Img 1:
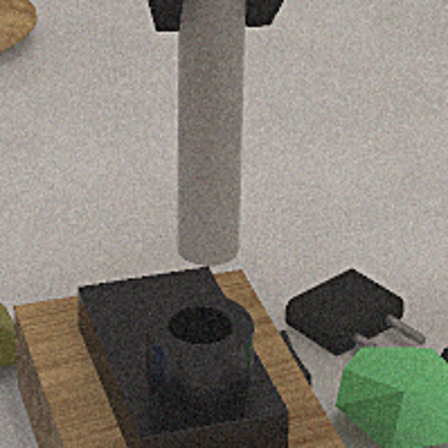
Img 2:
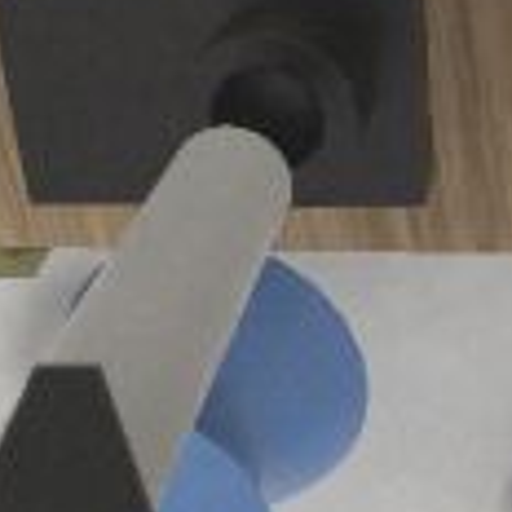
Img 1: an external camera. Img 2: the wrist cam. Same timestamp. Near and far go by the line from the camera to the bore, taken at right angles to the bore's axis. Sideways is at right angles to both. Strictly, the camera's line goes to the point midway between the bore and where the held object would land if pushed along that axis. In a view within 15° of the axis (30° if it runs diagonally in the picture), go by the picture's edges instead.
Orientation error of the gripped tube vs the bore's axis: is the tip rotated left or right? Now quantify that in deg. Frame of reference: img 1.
0 degrees
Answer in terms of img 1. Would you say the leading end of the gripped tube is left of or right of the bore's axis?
Right
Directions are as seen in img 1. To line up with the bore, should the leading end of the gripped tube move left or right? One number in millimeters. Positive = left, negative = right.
+2.1
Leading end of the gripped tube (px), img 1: (208, 247)
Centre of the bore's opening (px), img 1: (200, 323)
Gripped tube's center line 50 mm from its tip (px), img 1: (210, 109)
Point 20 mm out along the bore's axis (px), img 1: (200, 272)
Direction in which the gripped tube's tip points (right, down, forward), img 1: [0.01, 0.87, 0.49]
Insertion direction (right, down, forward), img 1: [0.01, 0.88, 0.48]
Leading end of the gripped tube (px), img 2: (231, 182)
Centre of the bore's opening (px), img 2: (263, 125)
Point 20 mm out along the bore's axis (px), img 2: (239, 169)
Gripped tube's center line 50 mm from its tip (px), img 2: (143, 345)
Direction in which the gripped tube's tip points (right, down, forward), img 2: [0.32, -0.44, 0.84]
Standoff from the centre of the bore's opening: 29.6 mm
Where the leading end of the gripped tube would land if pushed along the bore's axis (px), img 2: (269, 115)
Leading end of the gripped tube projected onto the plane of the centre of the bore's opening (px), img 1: (206, 324)
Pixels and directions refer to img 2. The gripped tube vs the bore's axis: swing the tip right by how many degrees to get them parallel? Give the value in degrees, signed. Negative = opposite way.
0
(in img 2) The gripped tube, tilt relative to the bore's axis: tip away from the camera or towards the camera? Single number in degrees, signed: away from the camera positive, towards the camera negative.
0
